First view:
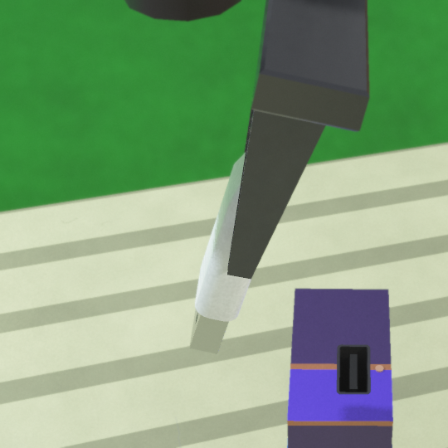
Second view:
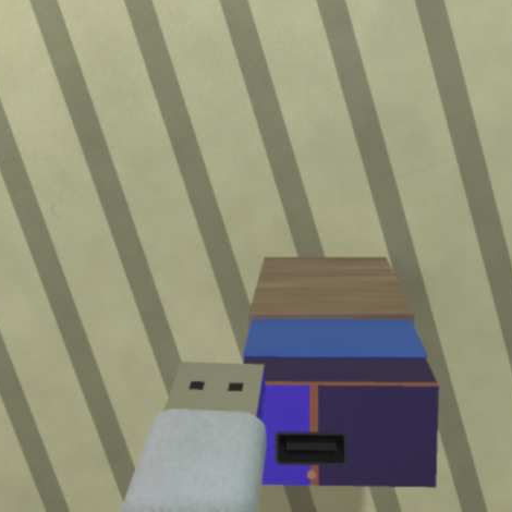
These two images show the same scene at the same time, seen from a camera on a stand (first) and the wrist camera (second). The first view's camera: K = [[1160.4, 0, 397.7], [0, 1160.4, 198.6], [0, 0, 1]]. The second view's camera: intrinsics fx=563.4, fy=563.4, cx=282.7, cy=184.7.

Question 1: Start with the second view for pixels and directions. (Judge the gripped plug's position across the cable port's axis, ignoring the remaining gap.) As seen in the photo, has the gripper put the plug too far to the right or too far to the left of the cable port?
It has put it too far to the left.

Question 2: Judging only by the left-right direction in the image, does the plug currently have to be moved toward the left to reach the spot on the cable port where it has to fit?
No

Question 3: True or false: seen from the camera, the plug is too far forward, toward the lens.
True

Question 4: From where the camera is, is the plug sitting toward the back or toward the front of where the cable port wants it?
front

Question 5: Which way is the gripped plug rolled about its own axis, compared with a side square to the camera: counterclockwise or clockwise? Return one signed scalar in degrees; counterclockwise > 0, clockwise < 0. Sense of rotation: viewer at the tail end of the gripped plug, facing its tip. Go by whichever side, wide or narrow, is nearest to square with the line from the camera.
14

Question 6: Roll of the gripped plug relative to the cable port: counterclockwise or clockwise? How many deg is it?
0 deg

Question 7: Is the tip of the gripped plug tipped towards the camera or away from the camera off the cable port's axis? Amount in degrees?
17 deg towards

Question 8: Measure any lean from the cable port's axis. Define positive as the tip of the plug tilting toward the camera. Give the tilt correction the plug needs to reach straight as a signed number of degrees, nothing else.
-17
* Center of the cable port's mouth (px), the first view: (353, 369)
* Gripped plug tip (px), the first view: (206, 327)
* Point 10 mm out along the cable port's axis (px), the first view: (354, 339)
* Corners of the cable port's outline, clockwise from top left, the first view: (339, 346), (367, 346), (367, 392), (339, 392)
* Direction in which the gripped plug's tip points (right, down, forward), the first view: [-0.32, 0.72, 0.62]
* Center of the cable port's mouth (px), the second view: (311, 448)
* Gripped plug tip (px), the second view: (223, 375)
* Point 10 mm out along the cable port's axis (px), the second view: (311, 478)
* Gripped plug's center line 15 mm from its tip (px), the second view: (205, 452)
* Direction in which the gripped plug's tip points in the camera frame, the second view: [0.08, -0.42, 0.90]
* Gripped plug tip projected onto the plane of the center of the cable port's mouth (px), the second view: (243, 312)
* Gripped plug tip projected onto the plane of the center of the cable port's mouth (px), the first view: (214, 415)

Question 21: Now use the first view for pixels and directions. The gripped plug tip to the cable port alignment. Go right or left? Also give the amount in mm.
32.5 mm right
